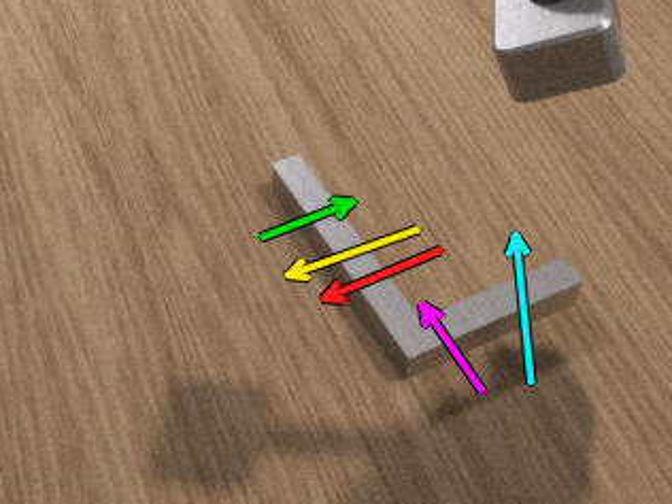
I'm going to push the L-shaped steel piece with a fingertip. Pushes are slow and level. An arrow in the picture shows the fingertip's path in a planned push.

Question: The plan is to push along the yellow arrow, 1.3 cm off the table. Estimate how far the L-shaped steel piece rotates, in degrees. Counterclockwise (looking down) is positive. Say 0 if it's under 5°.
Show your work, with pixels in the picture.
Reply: The push goes from (417, 229) to (288, 275).
In the picture, it goes mostly left.
The center of mass is at (403, 278). Projected to the push's height, it's at (404, 274).
The push's line passes above the center of mass.
Pushing left, above the center of mass, turns it counterclockwise.
Answer: 25
